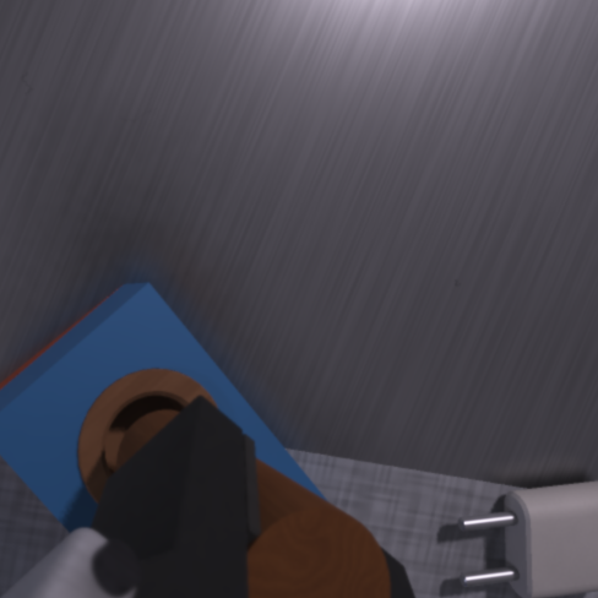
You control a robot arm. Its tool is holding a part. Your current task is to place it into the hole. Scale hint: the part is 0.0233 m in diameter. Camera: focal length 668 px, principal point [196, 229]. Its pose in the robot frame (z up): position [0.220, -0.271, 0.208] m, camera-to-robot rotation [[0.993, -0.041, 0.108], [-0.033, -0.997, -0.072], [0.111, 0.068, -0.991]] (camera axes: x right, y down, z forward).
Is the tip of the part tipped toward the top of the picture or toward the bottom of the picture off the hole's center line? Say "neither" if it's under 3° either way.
neither
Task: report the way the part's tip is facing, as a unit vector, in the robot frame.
[-0.20, -0.15, -0.97]
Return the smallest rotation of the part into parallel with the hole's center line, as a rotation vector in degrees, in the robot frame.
[0, 0, 0]
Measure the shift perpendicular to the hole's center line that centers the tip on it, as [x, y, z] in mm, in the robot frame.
[0.2, 0.9, -0.2]
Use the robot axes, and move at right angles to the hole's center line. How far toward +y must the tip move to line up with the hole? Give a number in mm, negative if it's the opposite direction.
1
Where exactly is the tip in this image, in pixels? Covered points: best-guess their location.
[163, 458]
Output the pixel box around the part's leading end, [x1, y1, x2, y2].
[116, 410, 209, 508]
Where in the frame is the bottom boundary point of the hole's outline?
[154, 496]
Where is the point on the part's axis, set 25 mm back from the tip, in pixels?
[194, 487]
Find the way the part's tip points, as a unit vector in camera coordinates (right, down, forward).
[-0.30, 0.09, 0.95]
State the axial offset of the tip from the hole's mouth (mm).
10 mm
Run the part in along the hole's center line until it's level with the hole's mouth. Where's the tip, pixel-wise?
[154, 449]
